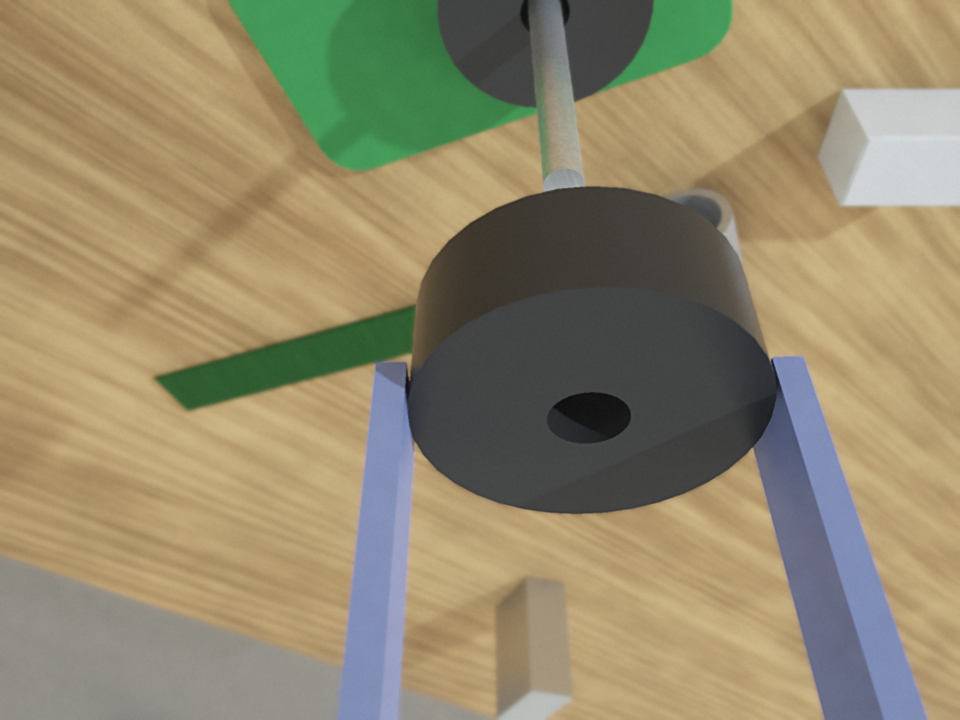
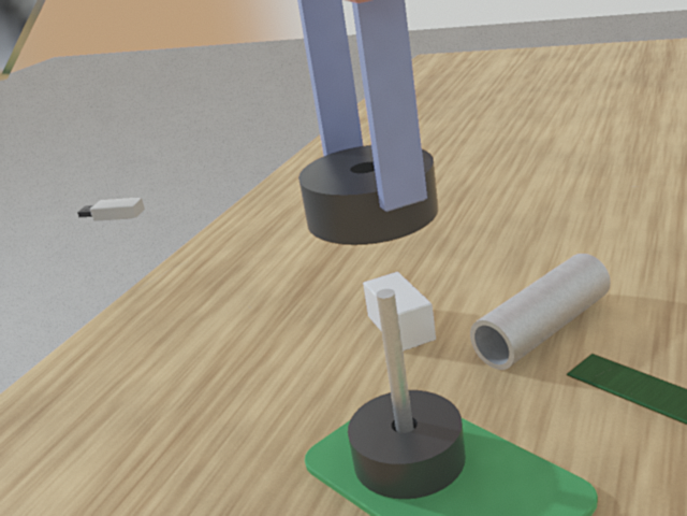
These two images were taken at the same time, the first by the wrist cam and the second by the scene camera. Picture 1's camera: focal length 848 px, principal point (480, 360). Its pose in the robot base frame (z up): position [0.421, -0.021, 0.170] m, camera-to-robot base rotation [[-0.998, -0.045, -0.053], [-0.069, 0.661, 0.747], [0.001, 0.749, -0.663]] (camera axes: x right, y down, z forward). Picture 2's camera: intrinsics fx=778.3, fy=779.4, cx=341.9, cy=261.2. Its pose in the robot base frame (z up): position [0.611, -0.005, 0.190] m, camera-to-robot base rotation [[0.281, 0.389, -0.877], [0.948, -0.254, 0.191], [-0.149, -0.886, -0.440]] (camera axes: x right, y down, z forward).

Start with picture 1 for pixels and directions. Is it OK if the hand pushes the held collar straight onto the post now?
Yes. It's lined up and straight, so push it straight on.
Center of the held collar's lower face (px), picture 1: (579, 317)
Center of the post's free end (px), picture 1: (563, 186)
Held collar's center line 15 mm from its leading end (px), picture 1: (588, 415)
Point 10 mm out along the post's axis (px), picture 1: (568, 231)
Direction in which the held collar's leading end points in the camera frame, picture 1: [0.01, -0.75, 0.66]
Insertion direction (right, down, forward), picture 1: [0.00, -0.75, 0.66]
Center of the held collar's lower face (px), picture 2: (372, 215)
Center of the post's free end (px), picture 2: (385, 293)
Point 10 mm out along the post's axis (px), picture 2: (381, 265)
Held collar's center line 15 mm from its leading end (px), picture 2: (365, 169)
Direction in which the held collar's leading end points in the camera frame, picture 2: [0.15, 0.88, 0.45]
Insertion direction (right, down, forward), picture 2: [0.15, 0.89, 0.44]
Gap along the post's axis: 27.0 mm
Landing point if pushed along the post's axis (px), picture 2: (383, 293)
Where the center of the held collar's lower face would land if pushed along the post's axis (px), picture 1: (564, 182)
